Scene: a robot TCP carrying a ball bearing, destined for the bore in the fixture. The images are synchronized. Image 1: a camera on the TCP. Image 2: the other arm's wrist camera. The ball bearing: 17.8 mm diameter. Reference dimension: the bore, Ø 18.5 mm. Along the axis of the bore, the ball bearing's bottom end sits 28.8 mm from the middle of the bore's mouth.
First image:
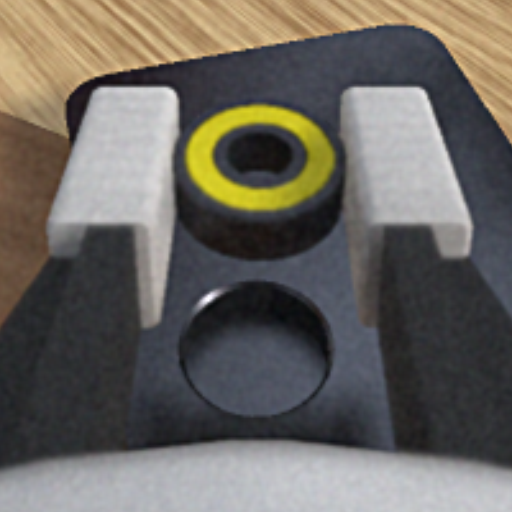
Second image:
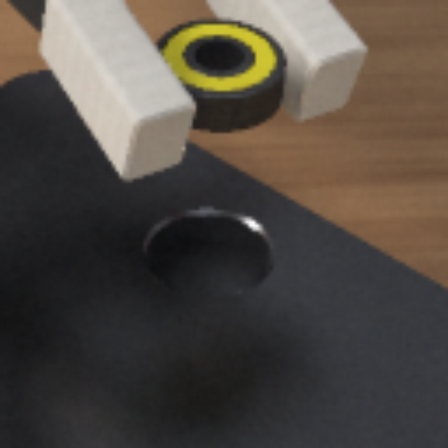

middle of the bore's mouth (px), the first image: (256, 345)
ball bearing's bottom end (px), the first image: (258, 194)
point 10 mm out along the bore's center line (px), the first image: (257, 298)
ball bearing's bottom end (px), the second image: (217, 91)
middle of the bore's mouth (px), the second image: (209, 251)
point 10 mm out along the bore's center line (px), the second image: (211, 199)
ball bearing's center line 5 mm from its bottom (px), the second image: (219, 61)
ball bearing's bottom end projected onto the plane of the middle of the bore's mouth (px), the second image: (209, 251)
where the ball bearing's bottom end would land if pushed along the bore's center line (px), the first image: (256, 345)

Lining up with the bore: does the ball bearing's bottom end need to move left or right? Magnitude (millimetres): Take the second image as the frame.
0 mm
